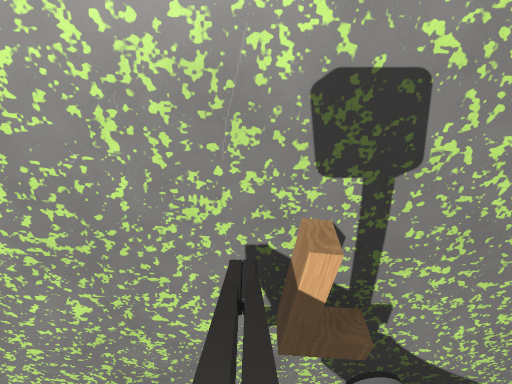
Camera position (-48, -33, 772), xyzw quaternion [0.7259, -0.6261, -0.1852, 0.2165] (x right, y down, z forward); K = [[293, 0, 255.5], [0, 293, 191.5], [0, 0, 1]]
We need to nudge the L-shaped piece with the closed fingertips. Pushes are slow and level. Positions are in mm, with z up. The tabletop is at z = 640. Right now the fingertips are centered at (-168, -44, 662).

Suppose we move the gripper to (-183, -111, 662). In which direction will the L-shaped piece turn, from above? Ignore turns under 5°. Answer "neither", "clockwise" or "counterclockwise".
clockwise

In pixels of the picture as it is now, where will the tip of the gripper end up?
(353, 296)

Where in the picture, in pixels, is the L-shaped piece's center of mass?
(313, 305)
